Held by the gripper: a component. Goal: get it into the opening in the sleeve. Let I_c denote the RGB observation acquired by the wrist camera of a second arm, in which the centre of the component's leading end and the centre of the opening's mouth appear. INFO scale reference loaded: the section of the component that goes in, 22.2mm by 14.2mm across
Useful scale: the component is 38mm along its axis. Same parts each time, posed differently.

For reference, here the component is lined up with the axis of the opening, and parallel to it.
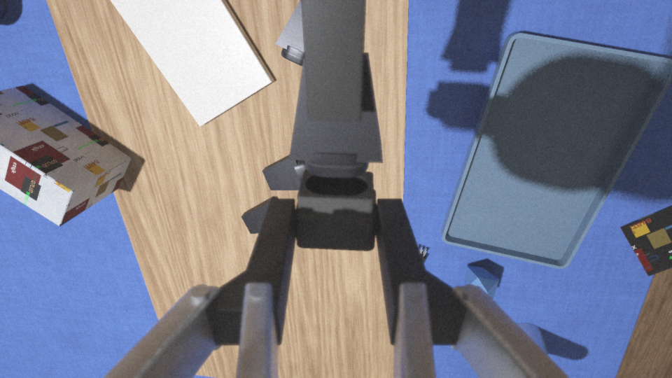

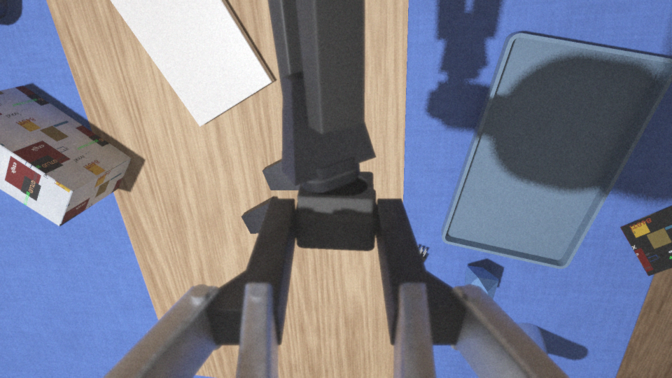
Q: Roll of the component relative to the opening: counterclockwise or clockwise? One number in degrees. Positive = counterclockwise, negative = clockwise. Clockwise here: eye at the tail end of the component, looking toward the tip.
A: 31
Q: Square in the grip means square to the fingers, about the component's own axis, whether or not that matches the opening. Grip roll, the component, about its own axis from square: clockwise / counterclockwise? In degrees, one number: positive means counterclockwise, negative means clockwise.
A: -3
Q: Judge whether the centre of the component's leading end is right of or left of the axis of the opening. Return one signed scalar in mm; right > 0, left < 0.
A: -2.0
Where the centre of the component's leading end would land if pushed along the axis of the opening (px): (331,183)
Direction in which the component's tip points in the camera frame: [0.13, 0.85, 0.50]

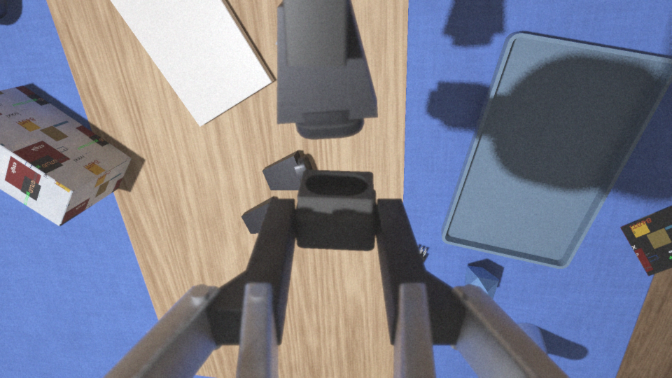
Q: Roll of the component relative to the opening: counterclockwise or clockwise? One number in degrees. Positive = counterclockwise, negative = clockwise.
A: 0
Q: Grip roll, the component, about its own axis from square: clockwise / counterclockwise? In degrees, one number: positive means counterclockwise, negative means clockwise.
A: -1
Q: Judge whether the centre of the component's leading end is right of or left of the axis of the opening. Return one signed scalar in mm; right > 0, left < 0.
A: -2.0
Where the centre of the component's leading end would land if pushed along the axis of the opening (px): (331,184)
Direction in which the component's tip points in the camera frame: [0.11, 0.79, 0.60]

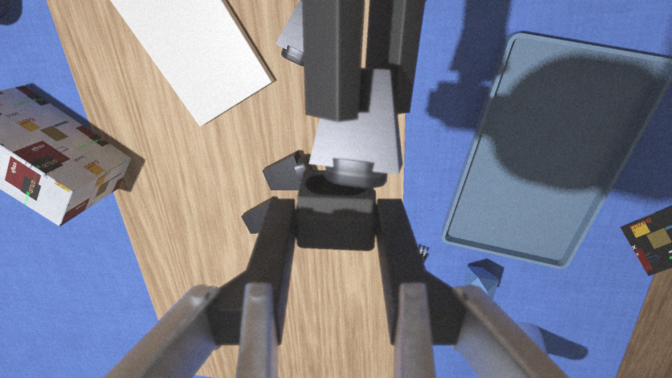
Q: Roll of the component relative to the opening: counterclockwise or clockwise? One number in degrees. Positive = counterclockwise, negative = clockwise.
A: -12
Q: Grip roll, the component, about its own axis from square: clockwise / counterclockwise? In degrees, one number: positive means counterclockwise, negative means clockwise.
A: 31
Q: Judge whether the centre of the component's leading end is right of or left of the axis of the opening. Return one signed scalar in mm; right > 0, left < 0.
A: 6.8
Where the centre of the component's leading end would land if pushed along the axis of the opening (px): (355,184)
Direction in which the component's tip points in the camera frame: [-0.04, 0.94, 0.35]

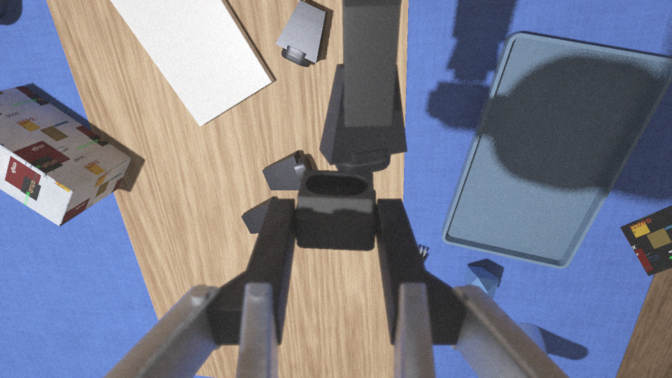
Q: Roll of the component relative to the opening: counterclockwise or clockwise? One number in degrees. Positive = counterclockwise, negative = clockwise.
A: 24
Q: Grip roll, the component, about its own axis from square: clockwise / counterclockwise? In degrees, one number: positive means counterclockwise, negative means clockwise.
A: 20
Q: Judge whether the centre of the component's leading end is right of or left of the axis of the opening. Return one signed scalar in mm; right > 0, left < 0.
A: 9.5
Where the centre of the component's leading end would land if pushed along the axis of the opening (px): (362,165)
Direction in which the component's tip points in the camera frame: [0.00, 0.84, 0.55]

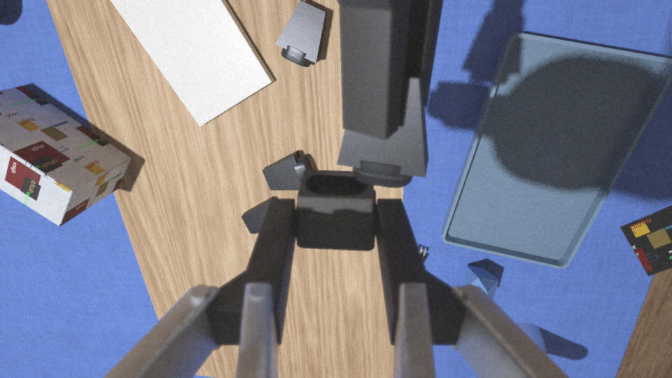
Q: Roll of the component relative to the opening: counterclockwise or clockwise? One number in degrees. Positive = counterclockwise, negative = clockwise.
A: -13
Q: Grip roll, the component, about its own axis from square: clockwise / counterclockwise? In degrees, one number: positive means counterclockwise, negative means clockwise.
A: 17
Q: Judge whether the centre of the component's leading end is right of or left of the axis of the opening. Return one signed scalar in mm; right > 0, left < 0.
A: 16.4
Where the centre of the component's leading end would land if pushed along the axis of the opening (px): (381,178)
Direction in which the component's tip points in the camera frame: [0.01, 0.82, 0.57]

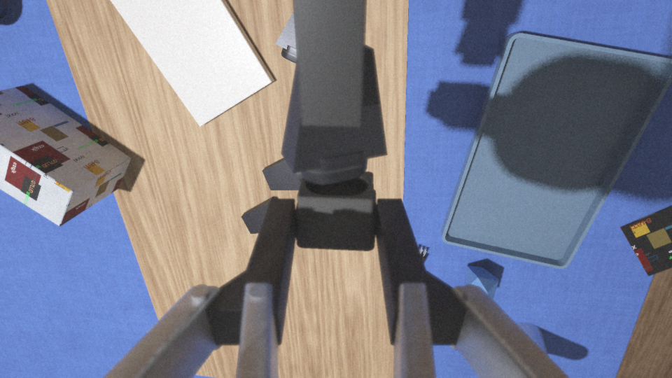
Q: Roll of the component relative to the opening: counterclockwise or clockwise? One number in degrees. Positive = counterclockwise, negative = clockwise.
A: 27
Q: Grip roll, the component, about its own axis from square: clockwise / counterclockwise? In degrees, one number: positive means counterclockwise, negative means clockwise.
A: 27
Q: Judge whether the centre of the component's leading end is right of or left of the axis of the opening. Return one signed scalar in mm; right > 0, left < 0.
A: -1.0
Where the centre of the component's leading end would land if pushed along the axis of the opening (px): (334,199)
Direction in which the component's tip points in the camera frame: [-0.02, 0.83, 0.55]

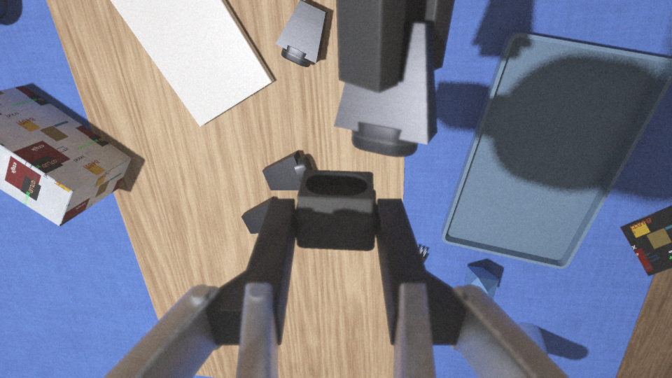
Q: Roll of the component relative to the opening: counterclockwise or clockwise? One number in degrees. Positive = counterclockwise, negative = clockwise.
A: -23
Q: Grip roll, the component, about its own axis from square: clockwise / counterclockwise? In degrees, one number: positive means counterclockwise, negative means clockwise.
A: 18
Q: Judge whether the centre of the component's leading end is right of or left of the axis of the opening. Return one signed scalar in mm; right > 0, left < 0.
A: 15.7
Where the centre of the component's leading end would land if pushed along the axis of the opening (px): (380,187)
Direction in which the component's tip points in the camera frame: [-0.04, 0.88, 0.47]
